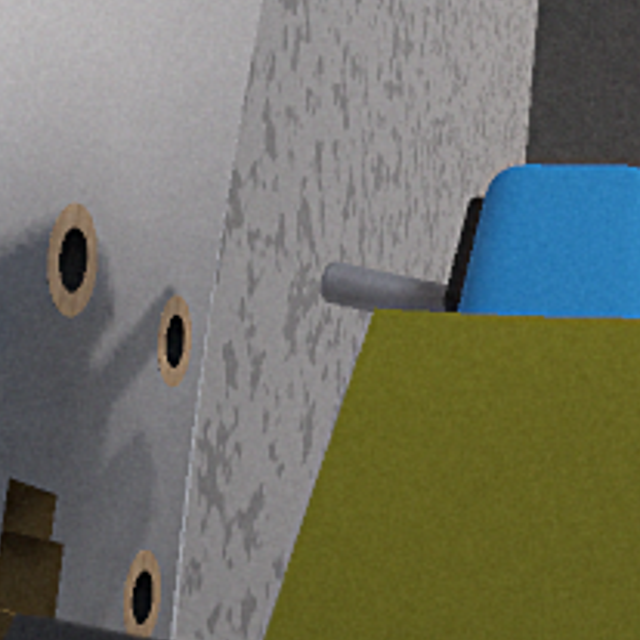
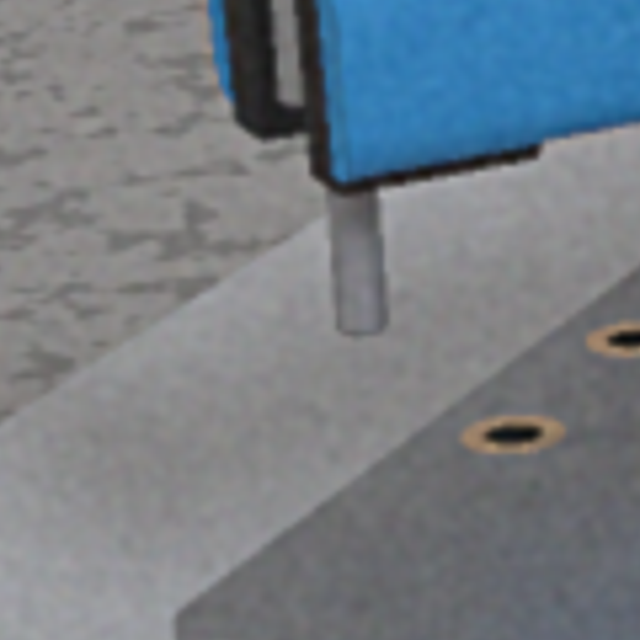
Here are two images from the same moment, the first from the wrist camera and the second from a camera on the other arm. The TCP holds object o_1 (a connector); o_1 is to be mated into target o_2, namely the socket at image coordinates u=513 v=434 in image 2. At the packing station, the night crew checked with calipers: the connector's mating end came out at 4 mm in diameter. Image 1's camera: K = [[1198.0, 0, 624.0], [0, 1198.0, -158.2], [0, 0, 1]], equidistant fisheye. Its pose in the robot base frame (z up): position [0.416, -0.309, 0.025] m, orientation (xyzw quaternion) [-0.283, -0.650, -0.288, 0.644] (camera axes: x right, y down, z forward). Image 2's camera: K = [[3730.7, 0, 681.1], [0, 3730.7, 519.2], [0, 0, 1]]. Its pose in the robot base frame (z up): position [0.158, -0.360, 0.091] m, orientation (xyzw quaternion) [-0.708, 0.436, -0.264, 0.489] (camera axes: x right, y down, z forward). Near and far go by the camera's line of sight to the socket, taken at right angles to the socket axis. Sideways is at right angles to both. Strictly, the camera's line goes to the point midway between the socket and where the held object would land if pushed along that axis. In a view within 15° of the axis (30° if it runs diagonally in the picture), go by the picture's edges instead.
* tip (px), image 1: (324, 280)
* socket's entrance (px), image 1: (174, 341)
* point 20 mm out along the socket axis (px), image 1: (402, 361)
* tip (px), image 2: (363, 333)
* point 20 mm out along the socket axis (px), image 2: (494, 188)
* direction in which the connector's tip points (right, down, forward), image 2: [0.05, 0.97, 0.24]
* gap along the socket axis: 11 mm
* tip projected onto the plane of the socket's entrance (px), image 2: (375, 465)
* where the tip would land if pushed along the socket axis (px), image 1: (214, 271)
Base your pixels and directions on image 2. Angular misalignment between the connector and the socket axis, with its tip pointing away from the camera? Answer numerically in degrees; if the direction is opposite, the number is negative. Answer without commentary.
-8.7
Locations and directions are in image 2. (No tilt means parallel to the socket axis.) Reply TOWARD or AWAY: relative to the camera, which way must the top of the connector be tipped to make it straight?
TOWARD
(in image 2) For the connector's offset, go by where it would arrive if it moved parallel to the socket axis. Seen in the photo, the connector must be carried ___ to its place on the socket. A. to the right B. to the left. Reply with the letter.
A
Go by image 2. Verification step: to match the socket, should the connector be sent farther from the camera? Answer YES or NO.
YES
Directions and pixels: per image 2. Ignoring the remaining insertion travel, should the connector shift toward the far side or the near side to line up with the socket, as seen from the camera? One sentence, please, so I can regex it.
It should shift toward the far side.
